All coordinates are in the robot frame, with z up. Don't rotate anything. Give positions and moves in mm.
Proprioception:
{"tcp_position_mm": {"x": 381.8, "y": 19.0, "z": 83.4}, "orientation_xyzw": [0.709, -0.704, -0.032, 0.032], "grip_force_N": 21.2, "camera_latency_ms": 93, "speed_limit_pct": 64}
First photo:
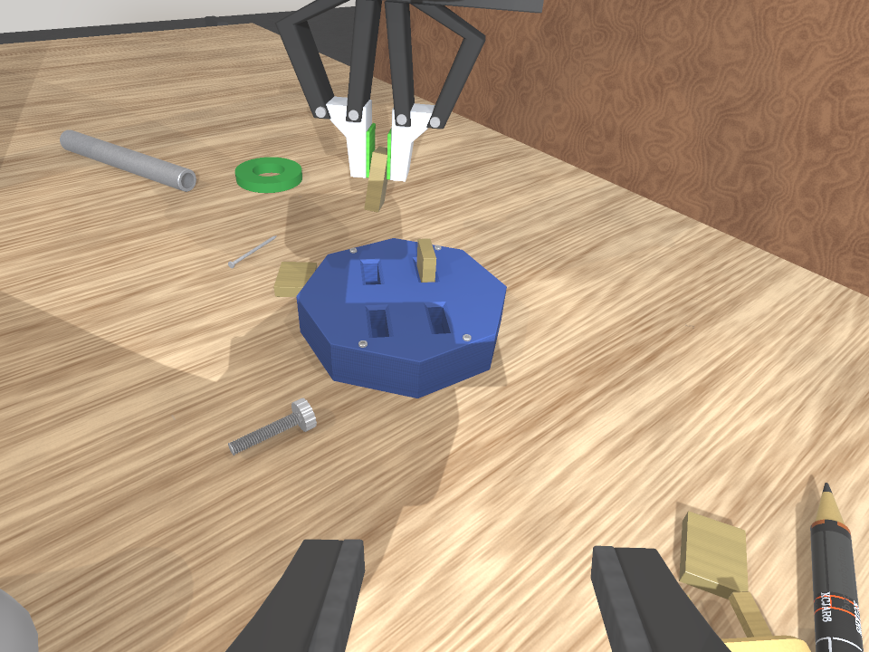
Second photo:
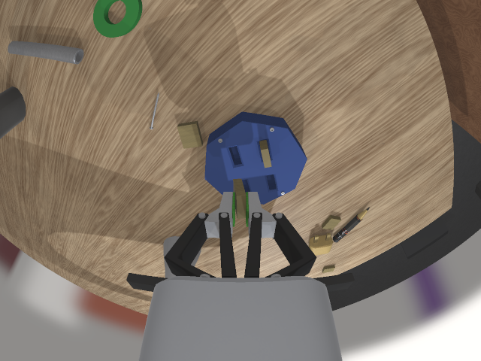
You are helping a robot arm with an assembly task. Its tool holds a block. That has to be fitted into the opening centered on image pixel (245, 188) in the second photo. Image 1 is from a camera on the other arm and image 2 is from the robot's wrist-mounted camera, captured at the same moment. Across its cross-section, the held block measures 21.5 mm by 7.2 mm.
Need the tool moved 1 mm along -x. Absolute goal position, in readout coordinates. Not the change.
{"x": 380.8, "y": 19.0, "z": 83.4}
